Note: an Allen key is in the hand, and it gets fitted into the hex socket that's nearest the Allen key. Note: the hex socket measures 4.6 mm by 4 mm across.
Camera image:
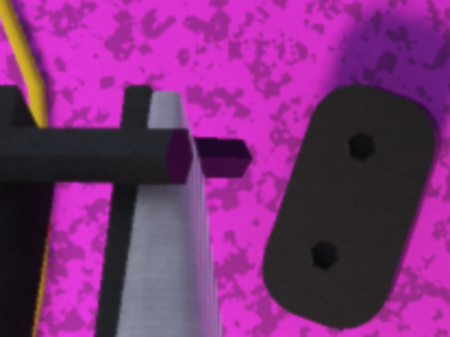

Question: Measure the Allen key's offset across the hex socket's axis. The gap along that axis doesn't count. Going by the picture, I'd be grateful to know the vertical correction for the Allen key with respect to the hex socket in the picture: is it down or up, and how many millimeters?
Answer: Down, 2.7 mm
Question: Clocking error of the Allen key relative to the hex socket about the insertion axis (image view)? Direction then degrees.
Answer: CCW 19 deg
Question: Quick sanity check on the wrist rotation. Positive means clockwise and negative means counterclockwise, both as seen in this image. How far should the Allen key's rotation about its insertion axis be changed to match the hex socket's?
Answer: 19°
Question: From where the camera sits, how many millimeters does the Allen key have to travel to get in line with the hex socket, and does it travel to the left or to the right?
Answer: 0.6 mm, to the right
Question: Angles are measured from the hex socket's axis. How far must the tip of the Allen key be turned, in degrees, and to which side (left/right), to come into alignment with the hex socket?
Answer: 11 degrees, left
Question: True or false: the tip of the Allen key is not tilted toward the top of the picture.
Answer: True
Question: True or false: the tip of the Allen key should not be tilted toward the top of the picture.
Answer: False
